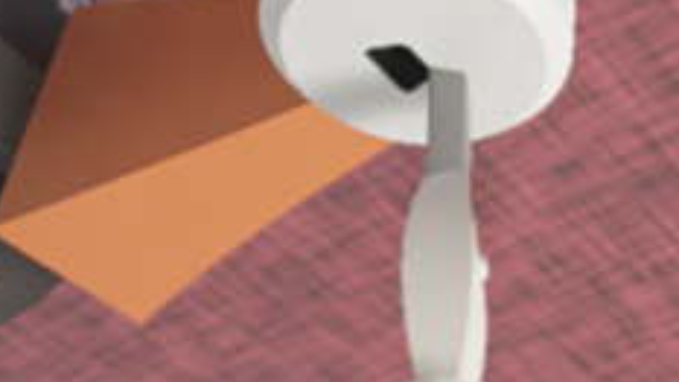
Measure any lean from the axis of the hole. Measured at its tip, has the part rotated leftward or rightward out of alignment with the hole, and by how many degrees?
Leftward, 3°
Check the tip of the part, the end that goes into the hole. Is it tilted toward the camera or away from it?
Away from it
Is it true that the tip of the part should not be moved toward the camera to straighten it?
No
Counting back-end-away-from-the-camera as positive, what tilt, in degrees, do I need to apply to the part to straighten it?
4 degrees
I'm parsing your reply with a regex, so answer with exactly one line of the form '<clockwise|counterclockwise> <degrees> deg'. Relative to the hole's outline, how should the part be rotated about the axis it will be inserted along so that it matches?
counterclockwise 29 deg
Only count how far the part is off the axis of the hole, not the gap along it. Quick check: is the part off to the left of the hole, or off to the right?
It's off to the right.
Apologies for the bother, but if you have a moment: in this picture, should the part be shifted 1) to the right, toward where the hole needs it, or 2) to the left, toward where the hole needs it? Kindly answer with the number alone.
2
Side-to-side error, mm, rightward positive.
4.2 mm
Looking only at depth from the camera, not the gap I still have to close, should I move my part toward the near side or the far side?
Toward the near side.
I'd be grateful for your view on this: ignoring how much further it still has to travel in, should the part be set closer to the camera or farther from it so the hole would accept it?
closer
